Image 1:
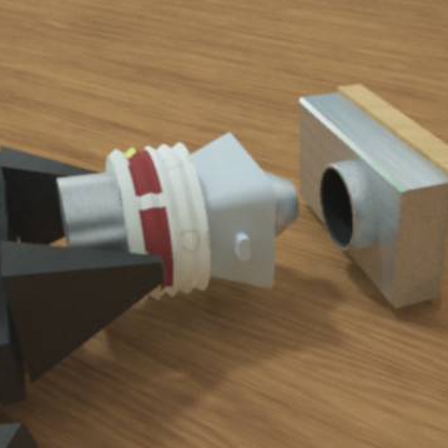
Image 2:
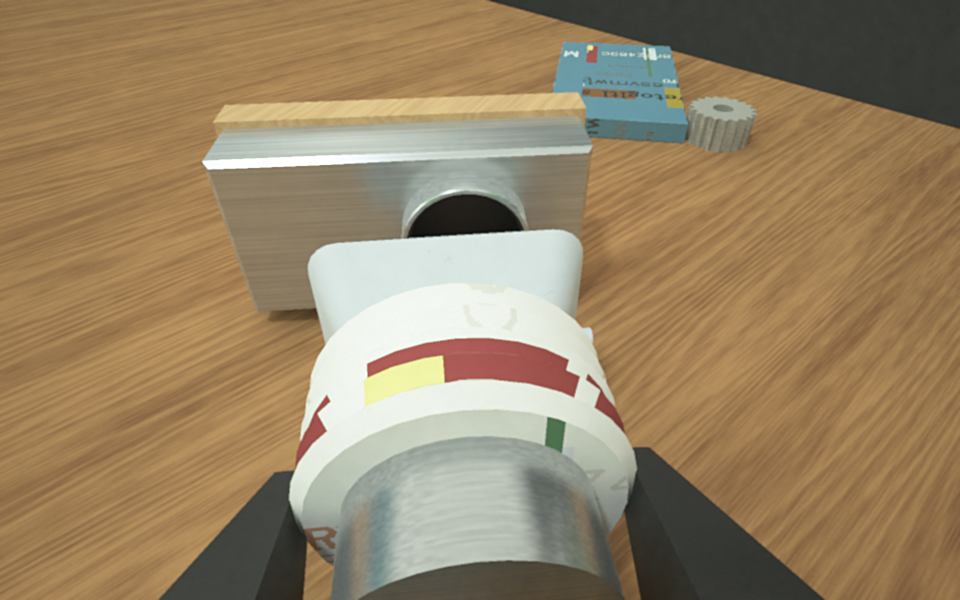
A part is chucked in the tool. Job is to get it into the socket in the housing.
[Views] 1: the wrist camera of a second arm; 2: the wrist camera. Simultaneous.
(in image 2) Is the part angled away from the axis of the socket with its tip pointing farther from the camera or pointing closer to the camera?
Farther
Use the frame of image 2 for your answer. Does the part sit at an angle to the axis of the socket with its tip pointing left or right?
Left
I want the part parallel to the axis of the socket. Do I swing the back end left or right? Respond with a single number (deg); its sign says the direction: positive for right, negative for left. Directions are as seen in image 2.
-2
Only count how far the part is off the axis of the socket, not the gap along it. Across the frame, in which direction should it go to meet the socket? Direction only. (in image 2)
right
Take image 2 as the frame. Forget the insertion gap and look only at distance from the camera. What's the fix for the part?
Move it away from the camera.
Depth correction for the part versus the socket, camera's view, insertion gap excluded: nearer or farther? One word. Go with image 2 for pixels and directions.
farther
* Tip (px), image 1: (290, 201)
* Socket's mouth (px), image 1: (336, 207)
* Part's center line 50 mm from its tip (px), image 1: (166, 220)
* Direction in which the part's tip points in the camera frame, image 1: [0.89, -0.16, 0.43]
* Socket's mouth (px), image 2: (466, 246)
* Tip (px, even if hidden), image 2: (447, 276)
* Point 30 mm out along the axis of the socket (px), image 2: (473, 318)
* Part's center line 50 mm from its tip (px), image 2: (461, 434)
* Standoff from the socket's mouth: 17.6 mm
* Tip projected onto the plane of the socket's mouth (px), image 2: (445, 237)
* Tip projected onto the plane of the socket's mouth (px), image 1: (330, 194)
